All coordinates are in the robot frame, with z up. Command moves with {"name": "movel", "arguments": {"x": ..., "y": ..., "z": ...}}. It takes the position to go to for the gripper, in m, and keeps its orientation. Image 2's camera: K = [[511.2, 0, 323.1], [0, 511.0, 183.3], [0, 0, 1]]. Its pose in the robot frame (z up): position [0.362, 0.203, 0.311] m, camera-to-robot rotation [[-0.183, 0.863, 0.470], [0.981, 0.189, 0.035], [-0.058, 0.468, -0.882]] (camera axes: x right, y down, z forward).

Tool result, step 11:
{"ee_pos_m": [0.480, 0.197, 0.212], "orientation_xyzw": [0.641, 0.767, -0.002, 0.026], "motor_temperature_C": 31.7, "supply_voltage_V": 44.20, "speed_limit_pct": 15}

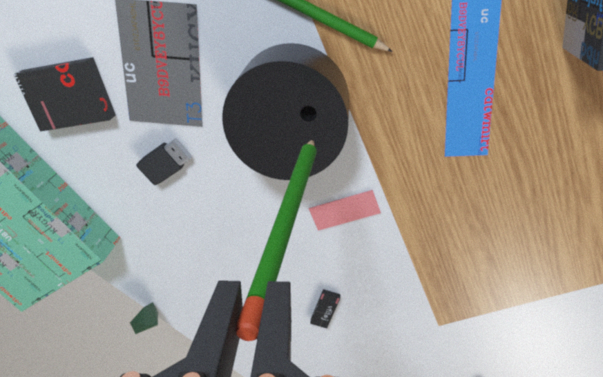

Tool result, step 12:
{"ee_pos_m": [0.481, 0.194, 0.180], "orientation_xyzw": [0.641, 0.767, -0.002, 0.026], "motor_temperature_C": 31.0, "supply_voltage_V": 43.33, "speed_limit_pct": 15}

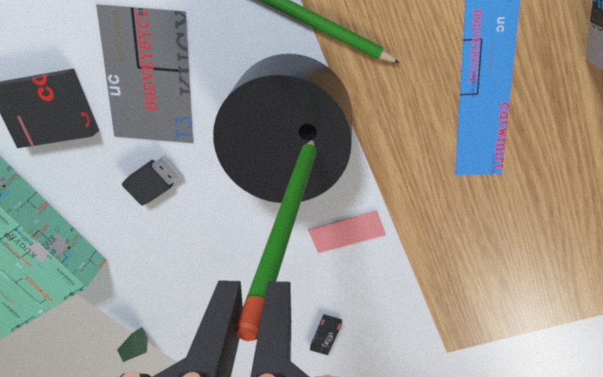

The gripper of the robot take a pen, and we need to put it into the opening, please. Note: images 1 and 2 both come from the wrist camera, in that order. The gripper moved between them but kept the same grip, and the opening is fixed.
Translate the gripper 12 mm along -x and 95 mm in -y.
{"name": "movel", "arguments": {"x": 0.469, "y": 0.099, "z": 0.180}}

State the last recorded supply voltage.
43.33 V

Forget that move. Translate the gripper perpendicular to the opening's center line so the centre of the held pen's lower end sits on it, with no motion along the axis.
{"name": "movel", "arguments": {"x": 0.482, "y": 0.190, "z": 0.180}}
